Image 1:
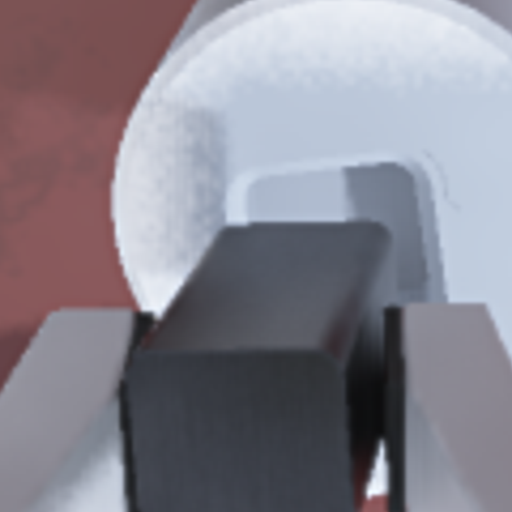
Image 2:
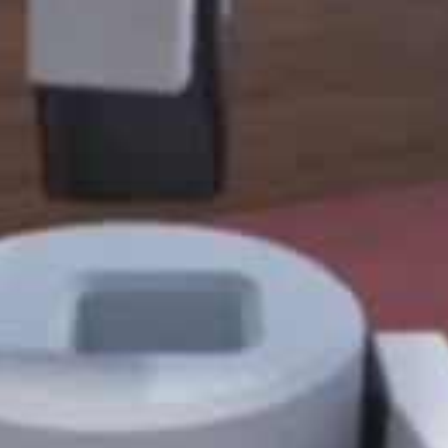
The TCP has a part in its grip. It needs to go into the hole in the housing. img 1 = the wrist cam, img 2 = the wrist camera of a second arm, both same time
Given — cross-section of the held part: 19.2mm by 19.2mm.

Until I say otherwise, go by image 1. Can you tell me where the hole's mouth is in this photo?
[337, 255]
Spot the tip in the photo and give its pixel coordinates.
[308, 307]
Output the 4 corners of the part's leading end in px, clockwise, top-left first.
[211, 222], [393, 218], [405, 390], [228, 392]
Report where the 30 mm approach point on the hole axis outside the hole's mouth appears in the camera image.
[318, 373]
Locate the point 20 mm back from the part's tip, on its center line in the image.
[270, 388]
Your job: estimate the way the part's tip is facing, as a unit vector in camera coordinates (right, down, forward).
[0.11, -0.25, 0.96]
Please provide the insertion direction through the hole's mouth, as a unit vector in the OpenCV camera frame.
[0.01, -0.29, 0.96]
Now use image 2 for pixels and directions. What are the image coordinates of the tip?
[141, 168]
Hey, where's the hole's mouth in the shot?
[157, 309]
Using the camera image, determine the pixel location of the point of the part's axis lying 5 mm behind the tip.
[138, 125]
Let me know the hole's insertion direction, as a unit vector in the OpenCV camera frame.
[0.00, 0.95, 0.31]
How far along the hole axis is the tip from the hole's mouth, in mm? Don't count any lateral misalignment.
17.4 mm
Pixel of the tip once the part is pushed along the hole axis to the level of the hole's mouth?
[143, 315]
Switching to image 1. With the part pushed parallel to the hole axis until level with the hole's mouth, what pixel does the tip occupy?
[320, 244]
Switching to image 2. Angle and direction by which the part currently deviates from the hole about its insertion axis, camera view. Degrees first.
3.6° clockwise
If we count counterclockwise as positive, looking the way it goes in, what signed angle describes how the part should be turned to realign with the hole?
3.6°
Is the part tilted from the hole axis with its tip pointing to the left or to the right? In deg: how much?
2.8° right
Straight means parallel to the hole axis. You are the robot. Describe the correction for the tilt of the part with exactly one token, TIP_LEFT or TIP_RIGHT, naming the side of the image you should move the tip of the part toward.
TIP_LEFT
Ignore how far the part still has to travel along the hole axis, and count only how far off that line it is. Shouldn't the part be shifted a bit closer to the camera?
No
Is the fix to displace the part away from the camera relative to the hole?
Yes
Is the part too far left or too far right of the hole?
left
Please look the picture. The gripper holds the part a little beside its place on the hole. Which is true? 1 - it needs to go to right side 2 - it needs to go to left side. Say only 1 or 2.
1
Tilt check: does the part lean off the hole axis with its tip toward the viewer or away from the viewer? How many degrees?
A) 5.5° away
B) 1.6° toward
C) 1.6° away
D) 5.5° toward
A
